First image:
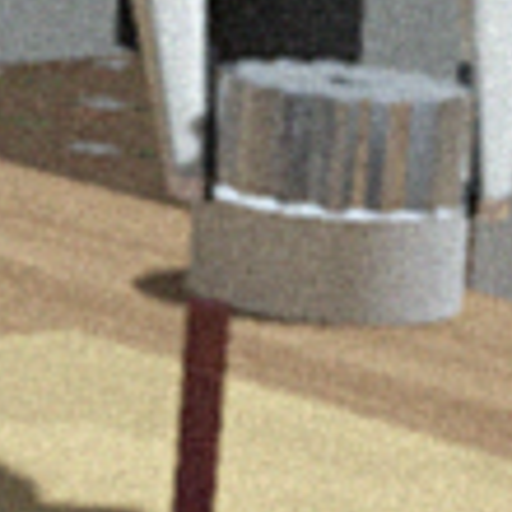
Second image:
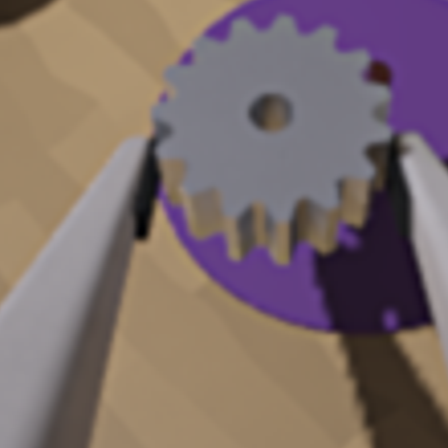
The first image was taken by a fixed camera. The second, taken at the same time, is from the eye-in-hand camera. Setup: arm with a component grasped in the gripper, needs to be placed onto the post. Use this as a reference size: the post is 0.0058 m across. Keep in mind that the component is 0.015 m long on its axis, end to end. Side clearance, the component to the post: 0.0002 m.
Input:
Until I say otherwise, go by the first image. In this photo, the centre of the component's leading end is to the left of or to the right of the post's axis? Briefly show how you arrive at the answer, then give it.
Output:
Bottom at [338, 192], post at [209, 302]
Gap along the axis ≈ 10.9 mm
Pushed straight on, it lands at [332, 275]
Its miss has a component of 120.4 px right
Scale that way ≈ 7.91 px/mm
Offset = 120.4 / 7.91 = 15.2 mm
Answer: Right

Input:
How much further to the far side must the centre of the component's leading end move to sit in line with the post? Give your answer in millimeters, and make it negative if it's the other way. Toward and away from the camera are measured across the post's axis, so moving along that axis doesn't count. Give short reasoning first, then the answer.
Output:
The first image: bottom at [338, 192], post at [209, 302]
The second image: bottom at [273, 162], post at [375, 73]
Let g be the gap along the axis, d the offset away from the first image's camera, and s the offset to the right in the first image
s ≈ 15.2 mm
In the first image it looks 15.5 mm out along the axis: 0.98 g + 0.2 d = 15.5
In the second image it looks -15.0 mm out along the axis: 0.56 g - 0.83 d - 0.07 s = -15.0
Solving: g = 10.9 mm, d = 24.1 mm
Answer: -24.1
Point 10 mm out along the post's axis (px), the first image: [215, 223]
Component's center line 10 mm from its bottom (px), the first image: [344, 116]
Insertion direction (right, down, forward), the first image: [-0.07, 0.99, 0.09]
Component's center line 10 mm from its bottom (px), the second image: [272, 129]
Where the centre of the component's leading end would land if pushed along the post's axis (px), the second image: [274, 195]
